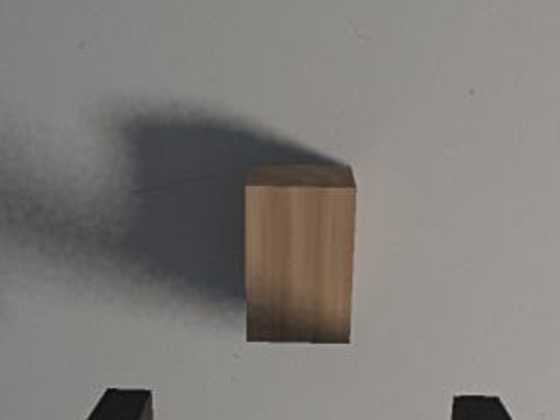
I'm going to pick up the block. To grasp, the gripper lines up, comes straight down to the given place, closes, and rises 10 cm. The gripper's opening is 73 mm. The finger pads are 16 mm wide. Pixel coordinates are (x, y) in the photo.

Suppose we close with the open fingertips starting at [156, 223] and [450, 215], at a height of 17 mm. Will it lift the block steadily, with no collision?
Yes
